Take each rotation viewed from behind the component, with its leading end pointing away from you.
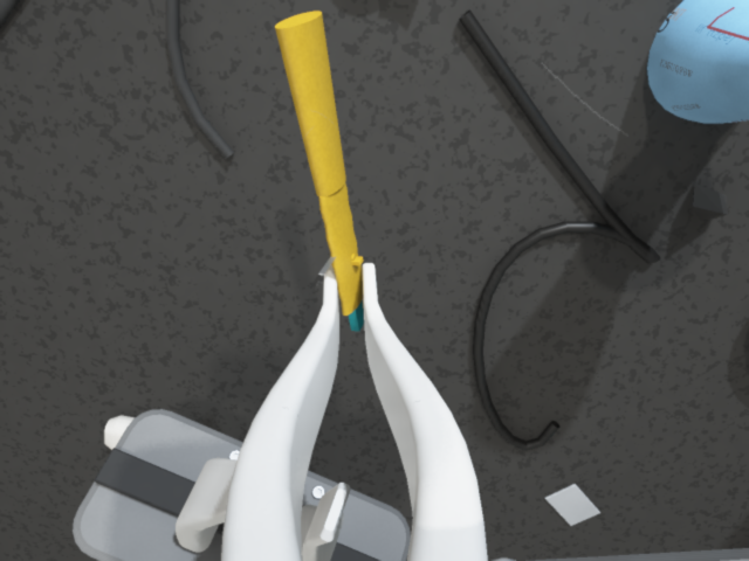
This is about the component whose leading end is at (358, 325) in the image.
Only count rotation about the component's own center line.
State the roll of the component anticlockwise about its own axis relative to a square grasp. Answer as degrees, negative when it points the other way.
-22

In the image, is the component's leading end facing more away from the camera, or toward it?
Away

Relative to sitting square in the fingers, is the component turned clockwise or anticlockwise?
Clockwise
